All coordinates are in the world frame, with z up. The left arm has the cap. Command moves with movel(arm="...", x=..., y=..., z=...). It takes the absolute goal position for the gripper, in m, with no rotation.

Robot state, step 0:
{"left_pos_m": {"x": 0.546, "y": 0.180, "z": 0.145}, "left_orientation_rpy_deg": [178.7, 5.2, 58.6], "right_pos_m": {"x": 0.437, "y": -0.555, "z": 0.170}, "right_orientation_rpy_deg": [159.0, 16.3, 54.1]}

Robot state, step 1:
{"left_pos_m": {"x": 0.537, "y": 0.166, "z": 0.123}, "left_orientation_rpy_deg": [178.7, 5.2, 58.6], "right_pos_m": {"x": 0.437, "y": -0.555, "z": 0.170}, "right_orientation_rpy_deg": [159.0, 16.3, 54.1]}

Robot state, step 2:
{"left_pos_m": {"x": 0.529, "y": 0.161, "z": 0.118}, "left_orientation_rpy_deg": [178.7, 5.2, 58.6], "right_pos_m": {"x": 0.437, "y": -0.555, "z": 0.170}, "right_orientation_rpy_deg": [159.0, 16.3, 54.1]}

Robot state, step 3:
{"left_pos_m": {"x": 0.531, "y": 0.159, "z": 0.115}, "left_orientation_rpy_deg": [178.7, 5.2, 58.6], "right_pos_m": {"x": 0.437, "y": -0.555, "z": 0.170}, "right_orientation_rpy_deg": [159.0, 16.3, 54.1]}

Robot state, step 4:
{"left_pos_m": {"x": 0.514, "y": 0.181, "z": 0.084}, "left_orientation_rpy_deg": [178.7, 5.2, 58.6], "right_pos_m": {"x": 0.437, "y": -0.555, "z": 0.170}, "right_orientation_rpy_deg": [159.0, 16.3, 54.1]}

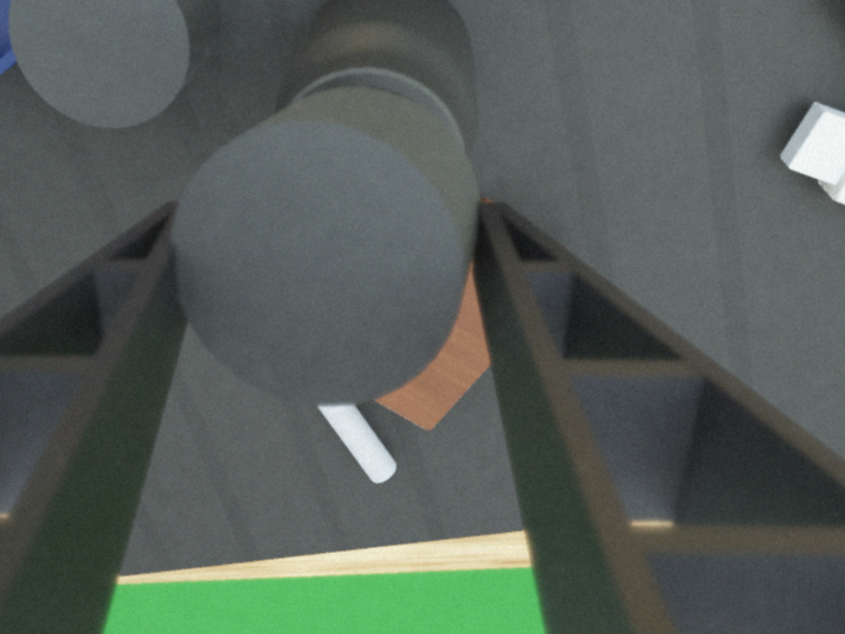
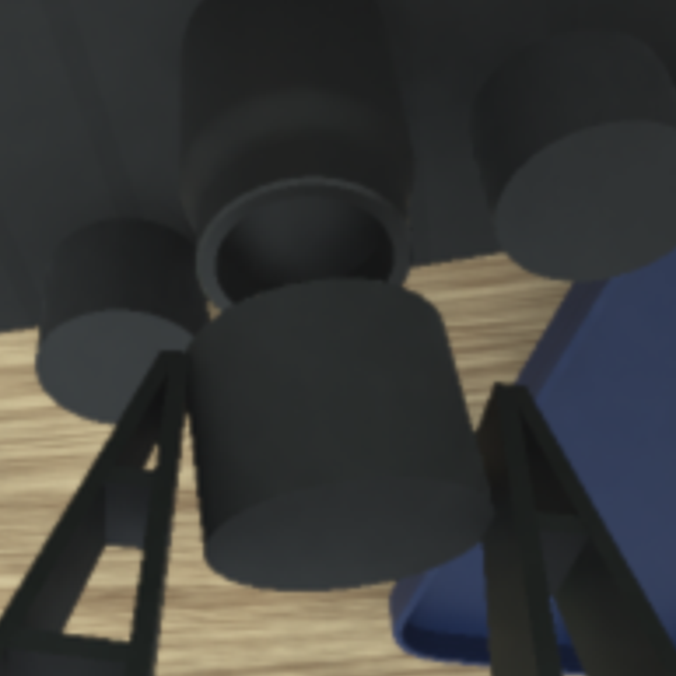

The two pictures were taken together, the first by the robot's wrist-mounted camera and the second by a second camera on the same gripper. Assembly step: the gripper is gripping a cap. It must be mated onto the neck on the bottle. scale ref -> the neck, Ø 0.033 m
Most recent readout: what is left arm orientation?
[178.7, 5.2, 58.6]
